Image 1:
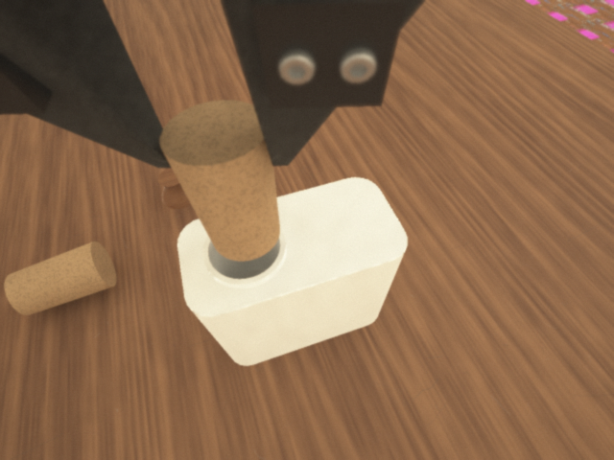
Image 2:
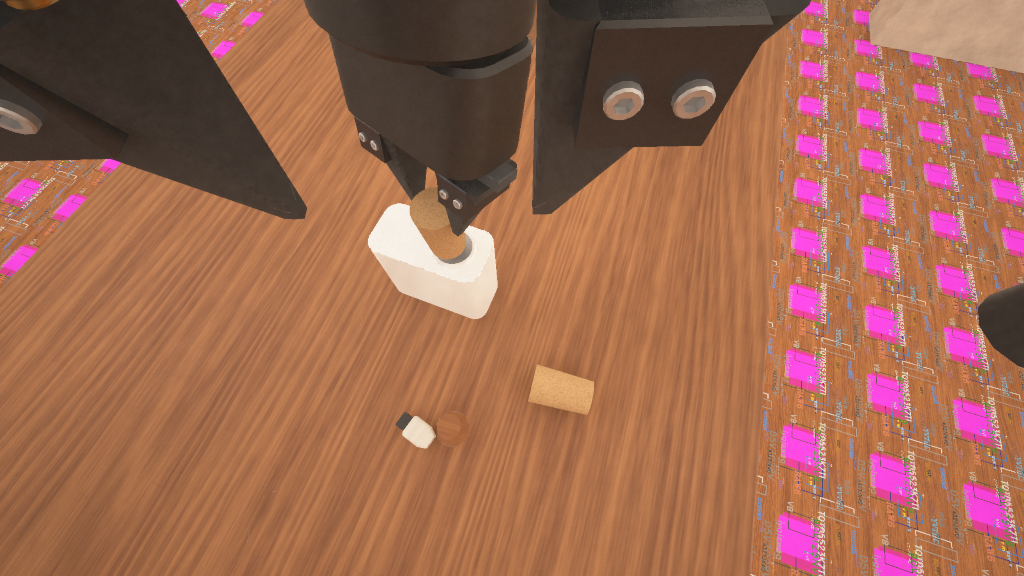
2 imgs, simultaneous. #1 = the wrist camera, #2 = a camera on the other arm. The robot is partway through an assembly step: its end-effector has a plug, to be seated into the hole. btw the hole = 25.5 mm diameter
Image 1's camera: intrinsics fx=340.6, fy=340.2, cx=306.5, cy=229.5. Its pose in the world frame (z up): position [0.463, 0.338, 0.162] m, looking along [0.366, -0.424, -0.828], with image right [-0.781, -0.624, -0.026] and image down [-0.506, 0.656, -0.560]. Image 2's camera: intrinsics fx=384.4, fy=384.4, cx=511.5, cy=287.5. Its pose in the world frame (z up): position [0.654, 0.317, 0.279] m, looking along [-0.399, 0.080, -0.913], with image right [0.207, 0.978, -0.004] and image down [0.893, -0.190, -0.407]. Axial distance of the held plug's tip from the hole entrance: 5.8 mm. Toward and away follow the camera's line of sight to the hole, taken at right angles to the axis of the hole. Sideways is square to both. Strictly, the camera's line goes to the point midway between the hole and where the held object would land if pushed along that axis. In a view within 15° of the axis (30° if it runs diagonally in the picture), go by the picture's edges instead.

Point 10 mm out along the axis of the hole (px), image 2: (450, 238)
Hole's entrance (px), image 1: (244, 246)
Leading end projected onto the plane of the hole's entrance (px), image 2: (449, 247)
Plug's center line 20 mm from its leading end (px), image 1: (233, 191)
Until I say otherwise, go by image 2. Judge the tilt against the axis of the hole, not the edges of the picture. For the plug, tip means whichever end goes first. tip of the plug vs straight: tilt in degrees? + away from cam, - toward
+3°
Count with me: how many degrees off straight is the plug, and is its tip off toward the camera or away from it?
3 degrees, away from the camera.
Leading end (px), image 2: (448, 242)
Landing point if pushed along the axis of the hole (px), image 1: (249, 241)
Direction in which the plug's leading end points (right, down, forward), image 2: [0.03, 0.34, 0.94]
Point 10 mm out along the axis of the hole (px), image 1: (238, 230)
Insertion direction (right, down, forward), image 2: [0.00, 0.41, 0.91]
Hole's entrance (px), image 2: (453, 246)
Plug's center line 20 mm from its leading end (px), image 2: (441, 227)
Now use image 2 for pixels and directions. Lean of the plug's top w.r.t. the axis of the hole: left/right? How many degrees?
3 degrees left
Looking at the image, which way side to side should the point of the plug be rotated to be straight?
Left
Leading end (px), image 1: (246, 232)
